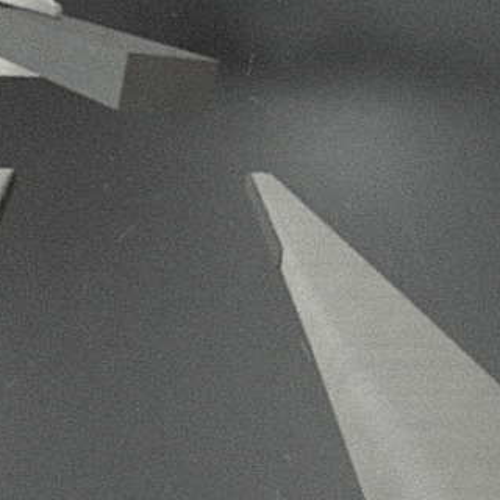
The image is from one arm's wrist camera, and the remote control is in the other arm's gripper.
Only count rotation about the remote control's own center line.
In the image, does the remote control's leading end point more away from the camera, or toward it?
toward

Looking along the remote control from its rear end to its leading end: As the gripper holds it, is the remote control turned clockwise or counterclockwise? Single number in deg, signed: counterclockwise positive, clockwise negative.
-2

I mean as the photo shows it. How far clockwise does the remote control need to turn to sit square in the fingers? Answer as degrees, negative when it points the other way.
2
